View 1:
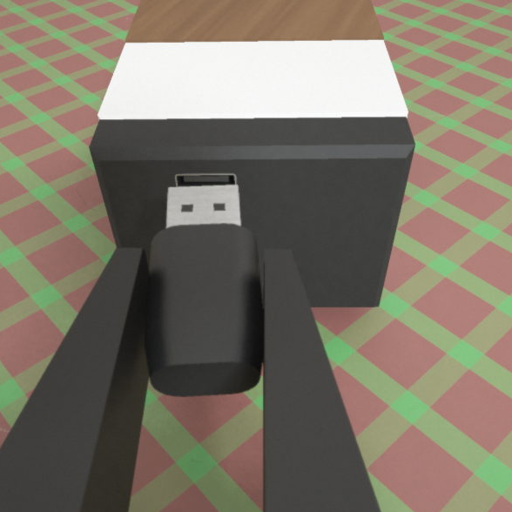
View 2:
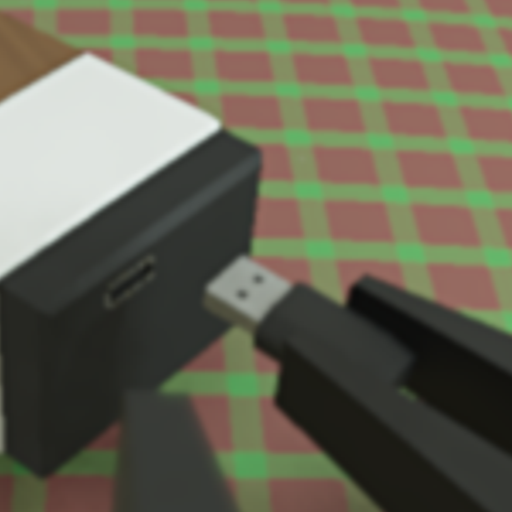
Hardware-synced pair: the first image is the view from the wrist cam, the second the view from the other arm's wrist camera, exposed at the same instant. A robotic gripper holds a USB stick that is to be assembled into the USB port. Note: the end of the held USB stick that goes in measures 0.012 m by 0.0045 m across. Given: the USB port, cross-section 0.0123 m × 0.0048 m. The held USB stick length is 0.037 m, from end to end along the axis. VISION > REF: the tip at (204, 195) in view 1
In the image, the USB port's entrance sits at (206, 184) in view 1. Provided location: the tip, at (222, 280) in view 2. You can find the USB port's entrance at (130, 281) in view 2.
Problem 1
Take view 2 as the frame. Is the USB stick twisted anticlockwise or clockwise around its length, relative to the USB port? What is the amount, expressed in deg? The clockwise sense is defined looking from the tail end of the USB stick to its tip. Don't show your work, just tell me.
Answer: 1° clockwise
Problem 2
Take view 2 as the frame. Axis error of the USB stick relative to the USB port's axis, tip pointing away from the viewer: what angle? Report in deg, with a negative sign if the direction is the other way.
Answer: -6
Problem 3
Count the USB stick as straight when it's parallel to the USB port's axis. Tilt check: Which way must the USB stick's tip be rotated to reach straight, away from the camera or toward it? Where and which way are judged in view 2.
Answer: The tip must be rotated 6° away from the camera.
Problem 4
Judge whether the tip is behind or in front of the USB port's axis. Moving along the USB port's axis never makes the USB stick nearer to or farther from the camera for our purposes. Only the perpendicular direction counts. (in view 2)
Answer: in front
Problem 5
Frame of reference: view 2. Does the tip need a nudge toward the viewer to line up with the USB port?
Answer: no
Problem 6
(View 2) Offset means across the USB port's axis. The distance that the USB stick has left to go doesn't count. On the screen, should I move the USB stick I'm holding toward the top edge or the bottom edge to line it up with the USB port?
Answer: bottom
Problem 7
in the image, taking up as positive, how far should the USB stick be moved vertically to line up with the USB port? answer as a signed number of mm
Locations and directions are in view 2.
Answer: -9.3 mm
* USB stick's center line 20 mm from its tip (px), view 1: (204, 282)
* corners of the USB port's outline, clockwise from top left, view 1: (176, 175), (234, 174), (235, 193), (179, 194)
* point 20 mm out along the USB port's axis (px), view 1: (199, 247)
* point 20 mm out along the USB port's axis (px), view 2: (211, 332)
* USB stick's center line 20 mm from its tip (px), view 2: (314, 336)
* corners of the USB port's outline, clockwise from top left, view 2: (109, 288), (151, 257), (150, 275), (108, 306)
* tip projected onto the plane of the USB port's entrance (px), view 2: (139, 230)
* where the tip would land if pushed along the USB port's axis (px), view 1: (211, 134)
